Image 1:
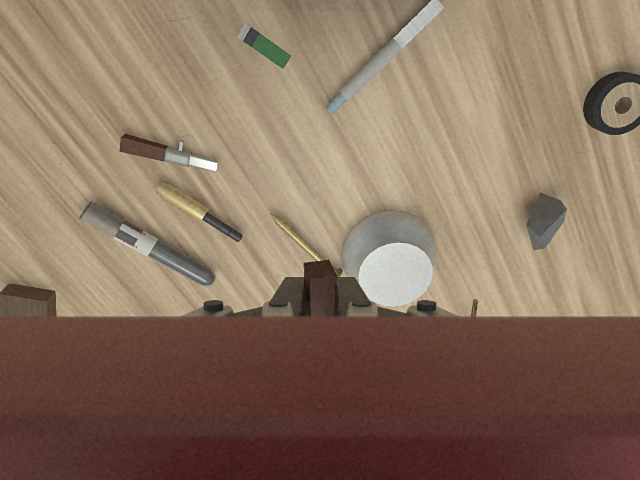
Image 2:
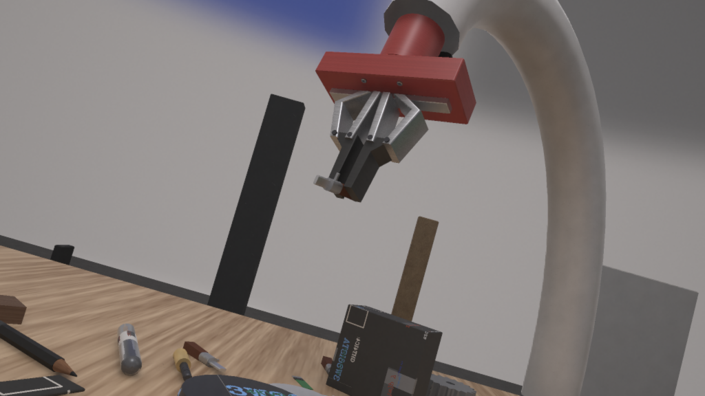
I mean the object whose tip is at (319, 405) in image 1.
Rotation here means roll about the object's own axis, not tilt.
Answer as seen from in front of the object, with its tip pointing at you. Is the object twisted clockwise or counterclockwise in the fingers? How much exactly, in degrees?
Clockwise, 13.2 degrees
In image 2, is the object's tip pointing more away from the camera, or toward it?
Toward
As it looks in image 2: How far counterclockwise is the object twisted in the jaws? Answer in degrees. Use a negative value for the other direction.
-13.2
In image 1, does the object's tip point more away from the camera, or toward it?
Away
